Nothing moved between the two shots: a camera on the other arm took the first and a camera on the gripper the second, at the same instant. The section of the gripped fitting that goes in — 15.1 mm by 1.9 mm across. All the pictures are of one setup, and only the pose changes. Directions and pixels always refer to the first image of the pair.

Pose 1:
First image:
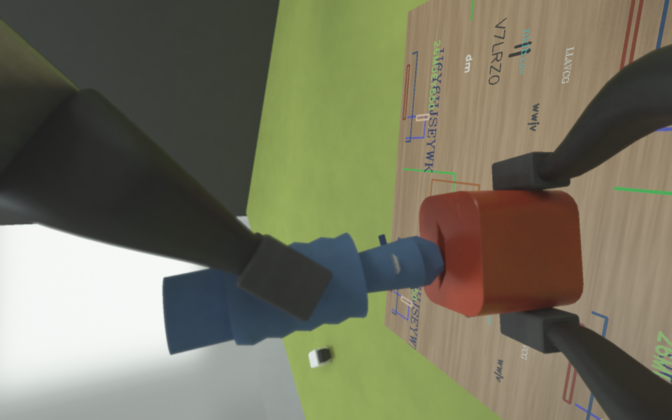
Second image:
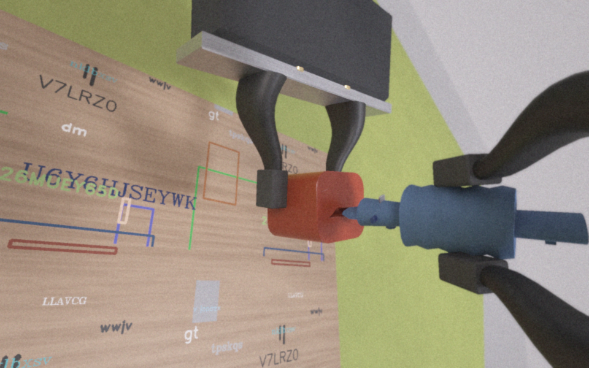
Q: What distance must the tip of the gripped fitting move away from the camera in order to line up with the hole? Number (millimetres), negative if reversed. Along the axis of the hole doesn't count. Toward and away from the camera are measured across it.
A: 0.7

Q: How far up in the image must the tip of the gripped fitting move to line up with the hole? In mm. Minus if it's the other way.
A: 0.3
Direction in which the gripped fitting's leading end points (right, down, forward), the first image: [0.96, -0.16, 0.22]

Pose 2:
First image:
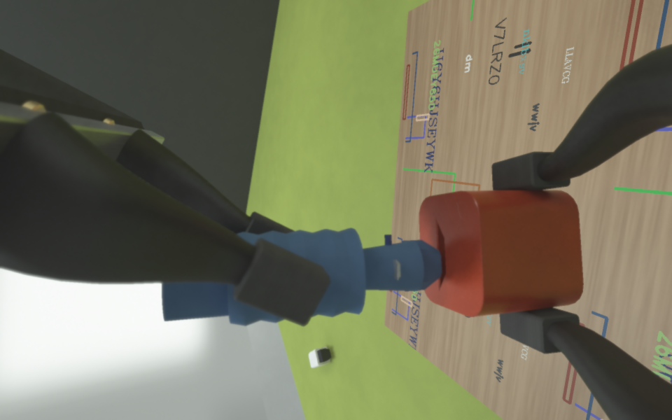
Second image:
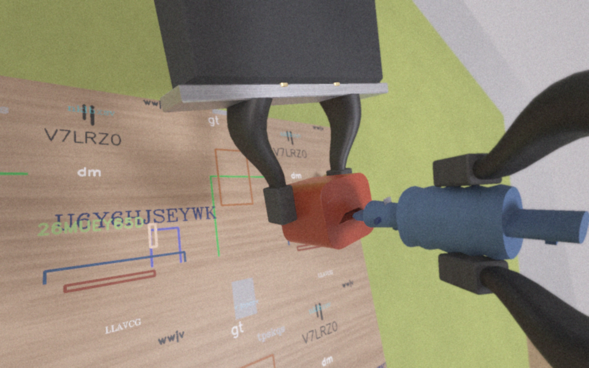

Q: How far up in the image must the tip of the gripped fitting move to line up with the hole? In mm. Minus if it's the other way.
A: 2.7
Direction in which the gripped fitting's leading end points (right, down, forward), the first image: [0.97, -0.02, 0.24]
